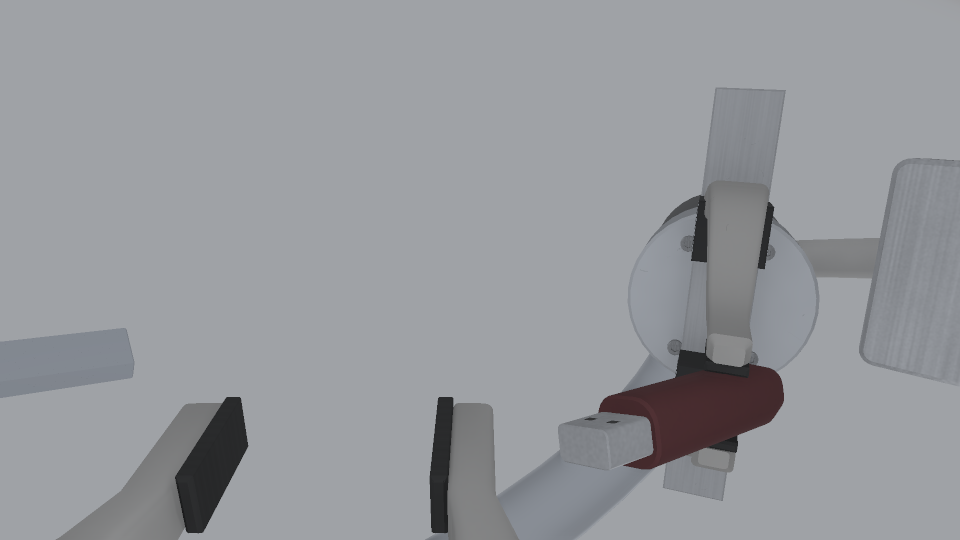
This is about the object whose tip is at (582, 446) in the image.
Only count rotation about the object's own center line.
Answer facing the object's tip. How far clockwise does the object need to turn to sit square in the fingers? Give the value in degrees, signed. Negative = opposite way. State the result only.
17
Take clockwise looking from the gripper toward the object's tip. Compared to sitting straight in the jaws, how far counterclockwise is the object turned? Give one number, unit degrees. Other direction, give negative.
-17
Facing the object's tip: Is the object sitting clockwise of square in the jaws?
no
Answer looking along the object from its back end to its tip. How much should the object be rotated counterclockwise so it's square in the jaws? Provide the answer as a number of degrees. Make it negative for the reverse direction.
17
